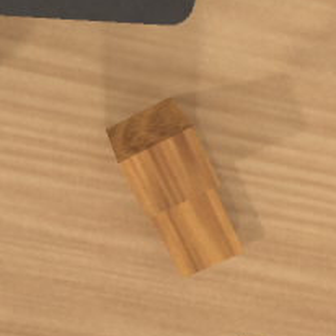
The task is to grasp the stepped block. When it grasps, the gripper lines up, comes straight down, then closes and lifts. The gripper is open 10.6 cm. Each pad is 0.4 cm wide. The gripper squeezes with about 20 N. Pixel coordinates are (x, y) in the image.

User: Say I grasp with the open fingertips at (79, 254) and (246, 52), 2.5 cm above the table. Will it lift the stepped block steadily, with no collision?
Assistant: Yes.
